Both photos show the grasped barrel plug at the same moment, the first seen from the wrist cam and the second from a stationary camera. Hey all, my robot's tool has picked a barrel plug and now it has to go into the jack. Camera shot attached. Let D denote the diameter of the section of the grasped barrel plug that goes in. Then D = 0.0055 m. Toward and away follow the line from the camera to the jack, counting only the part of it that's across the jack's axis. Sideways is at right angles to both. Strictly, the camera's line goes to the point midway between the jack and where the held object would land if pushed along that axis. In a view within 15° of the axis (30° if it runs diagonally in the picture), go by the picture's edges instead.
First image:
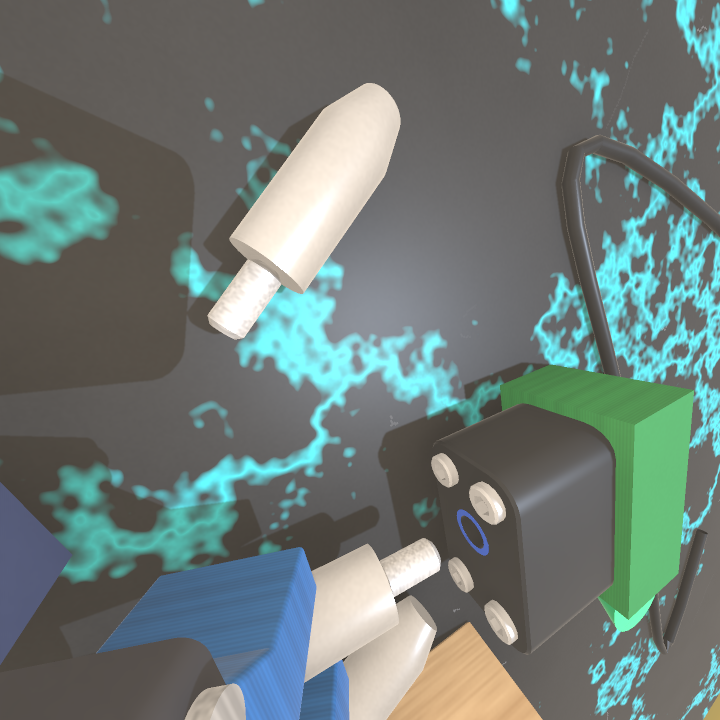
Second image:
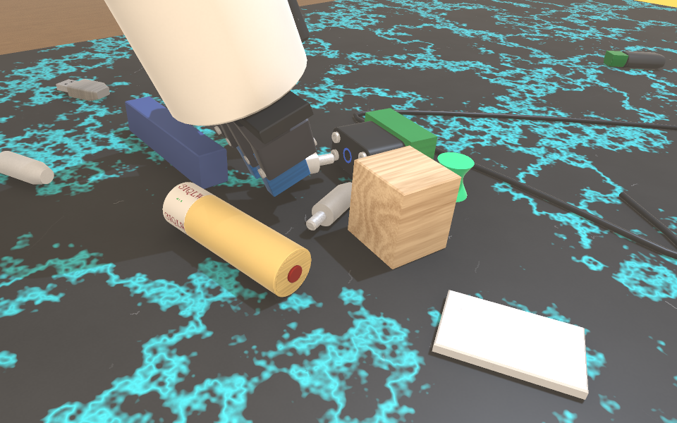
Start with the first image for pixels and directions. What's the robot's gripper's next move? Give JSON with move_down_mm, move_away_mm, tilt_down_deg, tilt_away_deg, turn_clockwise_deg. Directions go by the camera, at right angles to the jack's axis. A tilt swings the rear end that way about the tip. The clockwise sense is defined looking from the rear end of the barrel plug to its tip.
{"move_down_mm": 0.3, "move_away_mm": 0.5, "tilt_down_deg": 1, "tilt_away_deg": 2, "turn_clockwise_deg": 0}
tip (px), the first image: (434, 552)
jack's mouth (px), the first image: (471, 531)
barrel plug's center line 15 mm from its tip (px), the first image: (359, 593)
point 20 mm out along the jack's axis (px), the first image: (380, 586)
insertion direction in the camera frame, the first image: [0.90, -0.28, 0.33]
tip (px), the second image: (332, 158)
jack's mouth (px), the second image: (347, 155)
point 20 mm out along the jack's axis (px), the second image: (315, 162)
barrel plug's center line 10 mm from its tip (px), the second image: (316, 161)
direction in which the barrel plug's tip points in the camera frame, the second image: [0.88, -0.21, 0.43]
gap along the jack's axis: 8.8 mm
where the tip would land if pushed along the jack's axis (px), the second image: (346, 154)
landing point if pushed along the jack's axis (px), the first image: (471, 529)
